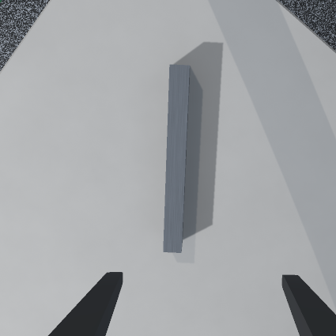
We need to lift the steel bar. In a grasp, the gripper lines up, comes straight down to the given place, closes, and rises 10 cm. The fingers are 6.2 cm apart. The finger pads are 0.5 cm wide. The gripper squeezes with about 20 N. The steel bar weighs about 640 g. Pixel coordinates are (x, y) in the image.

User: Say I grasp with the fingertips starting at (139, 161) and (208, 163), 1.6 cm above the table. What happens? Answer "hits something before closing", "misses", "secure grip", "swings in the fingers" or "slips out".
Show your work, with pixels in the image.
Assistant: Way in: clear.
The fingers overlap it by 1.4 cm from their tips.
Width at the pads: 1.6 cm
Once gripped, the pads press on it head-on.
Weight: about 640 g
Center of mass: (176, 159), 0.2 cm horizontally from the middle of where it's gripped
The pads can hold that.
Answer: secure grip
